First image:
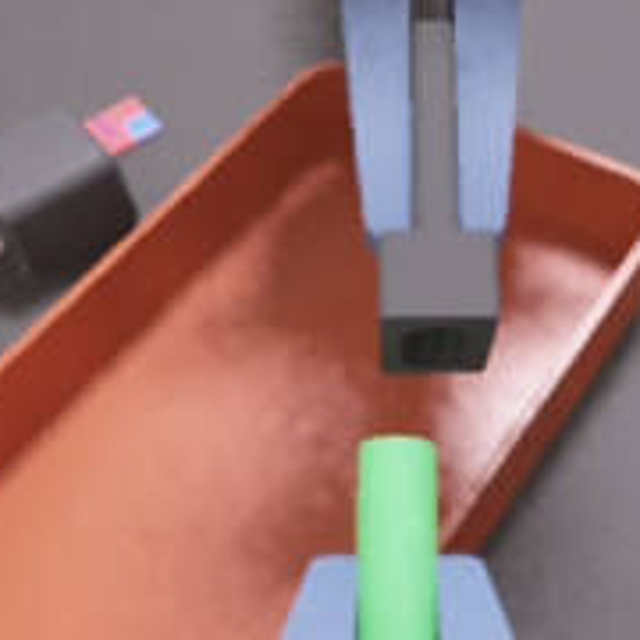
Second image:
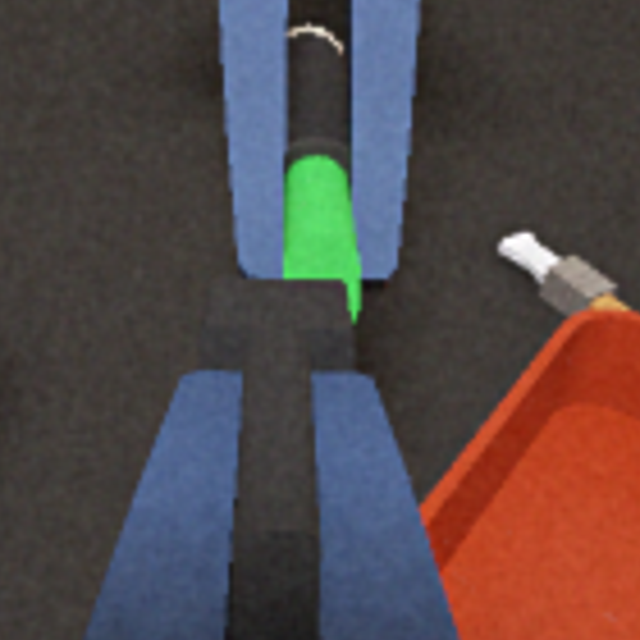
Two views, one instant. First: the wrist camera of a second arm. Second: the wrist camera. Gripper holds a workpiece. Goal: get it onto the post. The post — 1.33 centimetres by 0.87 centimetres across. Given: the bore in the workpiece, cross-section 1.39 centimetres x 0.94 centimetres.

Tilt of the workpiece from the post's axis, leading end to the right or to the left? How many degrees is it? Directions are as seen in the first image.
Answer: 0°
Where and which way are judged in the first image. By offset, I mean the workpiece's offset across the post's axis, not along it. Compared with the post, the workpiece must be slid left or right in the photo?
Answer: Left
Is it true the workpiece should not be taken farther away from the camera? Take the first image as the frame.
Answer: Yes
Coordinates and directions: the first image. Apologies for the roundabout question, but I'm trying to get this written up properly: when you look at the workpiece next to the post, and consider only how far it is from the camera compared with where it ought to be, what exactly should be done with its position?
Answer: Move it closer to the camera
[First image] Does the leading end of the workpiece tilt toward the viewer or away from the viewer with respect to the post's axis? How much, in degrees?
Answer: 0°
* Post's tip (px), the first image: [396, 453]
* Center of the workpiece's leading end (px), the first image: [436, 349]
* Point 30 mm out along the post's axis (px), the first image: [396, 227]
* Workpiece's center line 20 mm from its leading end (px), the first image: [433, 207]
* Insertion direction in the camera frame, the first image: [0.00, 0.95, -0.31]
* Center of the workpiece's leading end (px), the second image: [276, 361]
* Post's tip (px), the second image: [321, 286]
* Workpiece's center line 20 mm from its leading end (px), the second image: [275, 470]
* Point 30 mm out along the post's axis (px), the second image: [330, 426]
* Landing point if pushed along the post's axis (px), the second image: [277, 302]
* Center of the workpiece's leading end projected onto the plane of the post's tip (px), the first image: [437, 458]
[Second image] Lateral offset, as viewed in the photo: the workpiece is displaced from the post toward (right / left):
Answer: Left
